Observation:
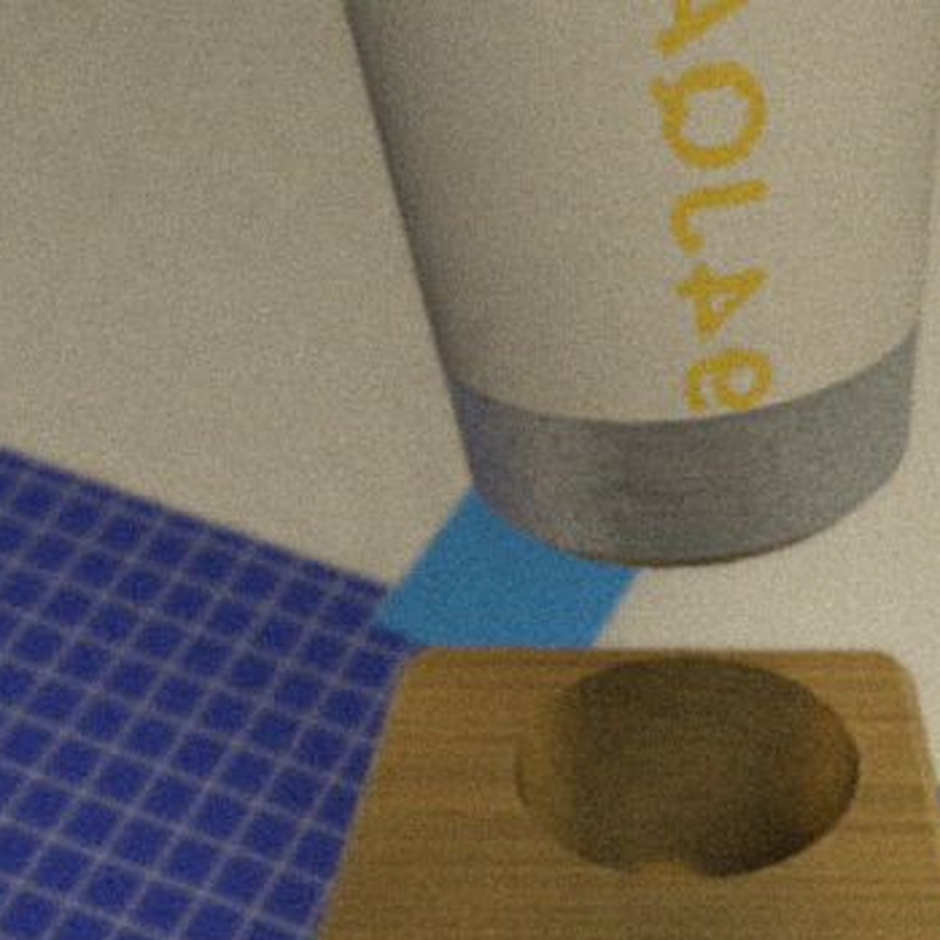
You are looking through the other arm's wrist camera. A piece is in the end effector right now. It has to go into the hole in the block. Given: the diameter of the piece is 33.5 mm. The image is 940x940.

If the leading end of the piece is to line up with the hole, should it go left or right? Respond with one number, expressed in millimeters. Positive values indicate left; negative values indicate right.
0.5
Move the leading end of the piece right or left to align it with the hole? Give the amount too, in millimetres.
left, 0.5 mm
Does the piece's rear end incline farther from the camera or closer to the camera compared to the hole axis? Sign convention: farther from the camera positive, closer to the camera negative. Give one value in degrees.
-2.6
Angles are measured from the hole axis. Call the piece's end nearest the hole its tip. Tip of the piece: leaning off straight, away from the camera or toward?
Away
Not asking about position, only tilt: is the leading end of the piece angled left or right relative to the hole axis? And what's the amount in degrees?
right, 4.5°
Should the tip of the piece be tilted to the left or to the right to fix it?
The tip should be tilted to the left.
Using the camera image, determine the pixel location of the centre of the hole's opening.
(687,756)
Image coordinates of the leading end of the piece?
(689,459)
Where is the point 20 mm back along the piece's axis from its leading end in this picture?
(661,135)
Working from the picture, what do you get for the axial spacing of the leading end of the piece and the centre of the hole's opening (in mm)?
29.1 mm
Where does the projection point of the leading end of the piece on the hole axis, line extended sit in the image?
(683,460)
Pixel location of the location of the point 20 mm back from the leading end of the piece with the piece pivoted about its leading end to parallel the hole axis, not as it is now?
(686,130)
